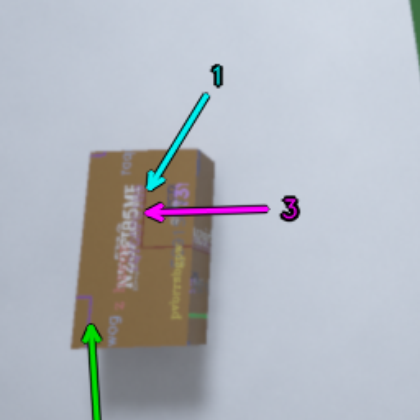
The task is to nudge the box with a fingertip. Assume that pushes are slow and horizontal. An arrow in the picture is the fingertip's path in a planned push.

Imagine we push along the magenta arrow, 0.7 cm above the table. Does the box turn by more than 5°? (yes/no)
yes
